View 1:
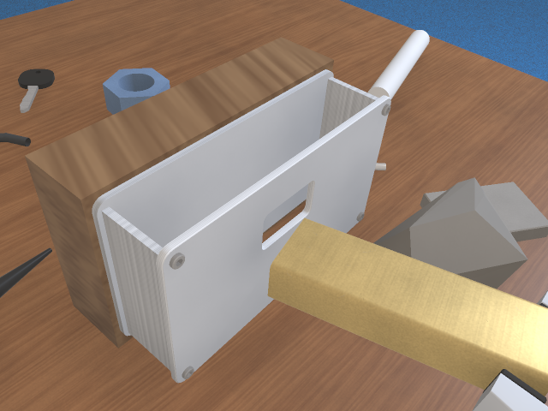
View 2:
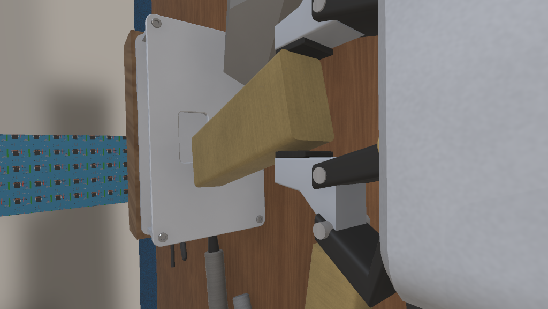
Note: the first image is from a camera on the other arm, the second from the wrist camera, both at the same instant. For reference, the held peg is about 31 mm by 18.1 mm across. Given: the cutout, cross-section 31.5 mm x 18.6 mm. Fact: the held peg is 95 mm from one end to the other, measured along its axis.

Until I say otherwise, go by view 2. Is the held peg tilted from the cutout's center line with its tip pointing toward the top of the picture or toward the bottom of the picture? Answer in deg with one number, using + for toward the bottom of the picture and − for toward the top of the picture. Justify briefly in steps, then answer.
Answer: Tip at (207, 161)
50 mm back along its center line: (245, 136)
If it were straight, that would be at (250, 161)
The difference has a component of 25.5 px toward the top of the picture
At about 2.19 px/mm, that's 25.5 / 2.19 = 11.6 mm
Its back end leans asin(11.6 / 50) = 13° that way, so its tip points toward the bottom of the picture
Answer: 13
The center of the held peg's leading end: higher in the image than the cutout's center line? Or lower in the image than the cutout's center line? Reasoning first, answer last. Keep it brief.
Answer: Tip at (207, 161), cutout at (194, 137)
Gap along the axis ≈ 11.9 mm
Pushed straight in, it lands at (200, 161)
Its miss has a component of 24.6 px toward the bottom of the picture
Scale that way ≈ 1.58 px/mm
Offset = 24.6 / 1.58 = 15.6 mm
Answer: lower
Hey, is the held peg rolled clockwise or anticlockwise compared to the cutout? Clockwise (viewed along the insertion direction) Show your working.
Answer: Across its tip, its midline runs from (205, 136) to (209, 186)
Matched to the cutout, that would run from (204, 136) to (210, 186)
So it's rolled about 2° clockwise
Answer: clockwise
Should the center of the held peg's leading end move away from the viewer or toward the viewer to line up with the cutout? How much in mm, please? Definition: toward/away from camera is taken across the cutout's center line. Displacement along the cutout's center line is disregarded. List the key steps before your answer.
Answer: View 2: tip at (207, 161), cutout at (194, 137)
View 1: tip at (287, 256), cutout at (289, 214)
Let g be the gap along the axis, d the offset away from view 2's camera, and s the offset downward in view 2
s ≈ 15.5 mm
In view 2 it looks 4.5 mm out along the axis: 0.34 g + 0.93 d - 0.12 s = 4.5
In view 1 it looks 7.8 mm out along the axis: 0.91 g + 0.33 d - 0.25 s = 7.8
Solving: g = 11.9 mm, d = 2.5 mm
Answer: toward, 2.5 mm
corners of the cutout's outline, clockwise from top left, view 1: (264, 217), (314, 179), (310, 212), (262, 251)
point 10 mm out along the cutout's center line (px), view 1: (308, 226)
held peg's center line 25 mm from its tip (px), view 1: (348, 280)
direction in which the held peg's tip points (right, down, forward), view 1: [-0.89, -0.33, 0.31]
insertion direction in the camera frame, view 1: [-0.76, -0.47, 0.45]
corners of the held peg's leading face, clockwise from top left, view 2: (191, 136), (219, 137), (224, 186), (194, 187)
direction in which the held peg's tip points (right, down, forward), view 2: [-0.54, 0.25, 0.81]
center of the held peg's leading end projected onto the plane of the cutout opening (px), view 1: (263, 240)
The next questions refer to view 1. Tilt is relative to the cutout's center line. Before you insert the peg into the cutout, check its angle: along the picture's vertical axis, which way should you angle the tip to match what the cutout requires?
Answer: Up
